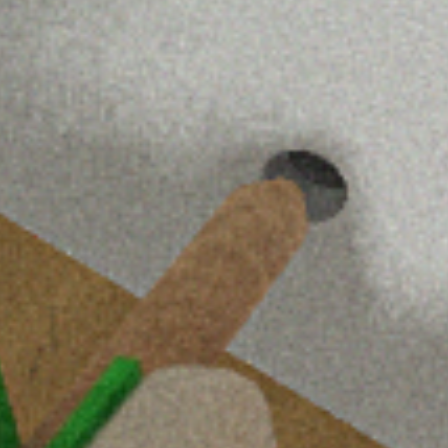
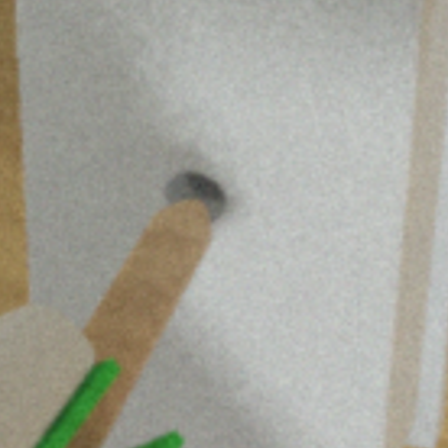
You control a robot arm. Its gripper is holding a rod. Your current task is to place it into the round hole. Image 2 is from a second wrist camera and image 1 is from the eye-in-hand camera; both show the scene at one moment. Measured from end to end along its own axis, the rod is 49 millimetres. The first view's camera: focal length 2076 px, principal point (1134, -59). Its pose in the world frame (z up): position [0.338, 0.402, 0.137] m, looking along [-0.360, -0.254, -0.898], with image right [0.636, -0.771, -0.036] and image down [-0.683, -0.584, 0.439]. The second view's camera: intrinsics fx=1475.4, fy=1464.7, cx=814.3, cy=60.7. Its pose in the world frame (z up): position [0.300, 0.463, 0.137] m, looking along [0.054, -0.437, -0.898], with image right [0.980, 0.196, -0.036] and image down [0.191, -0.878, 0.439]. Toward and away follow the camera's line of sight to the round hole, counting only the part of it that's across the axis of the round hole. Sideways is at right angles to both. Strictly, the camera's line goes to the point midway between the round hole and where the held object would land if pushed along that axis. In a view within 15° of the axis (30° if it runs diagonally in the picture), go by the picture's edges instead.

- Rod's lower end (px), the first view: (283, 196)
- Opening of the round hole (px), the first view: (303, 186)
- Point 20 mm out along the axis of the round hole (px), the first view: (116, 445)
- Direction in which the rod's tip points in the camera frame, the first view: [-0.02, -0.36, 0.93]
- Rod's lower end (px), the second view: (192, 211)
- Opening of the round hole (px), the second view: (195, 198)
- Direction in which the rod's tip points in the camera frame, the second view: [-0.07, -0.44, 0.89]
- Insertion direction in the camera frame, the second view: [0.04, -0.44, 0.90]
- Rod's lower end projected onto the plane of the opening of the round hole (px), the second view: (206, 193)
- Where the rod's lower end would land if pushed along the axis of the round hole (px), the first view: (302, 171)
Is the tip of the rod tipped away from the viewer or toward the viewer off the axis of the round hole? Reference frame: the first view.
Away
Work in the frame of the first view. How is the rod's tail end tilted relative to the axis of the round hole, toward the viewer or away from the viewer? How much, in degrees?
Toward, 6°
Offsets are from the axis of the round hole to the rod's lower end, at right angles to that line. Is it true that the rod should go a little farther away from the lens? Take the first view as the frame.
Yes
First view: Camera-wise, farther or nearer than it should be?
Nearer
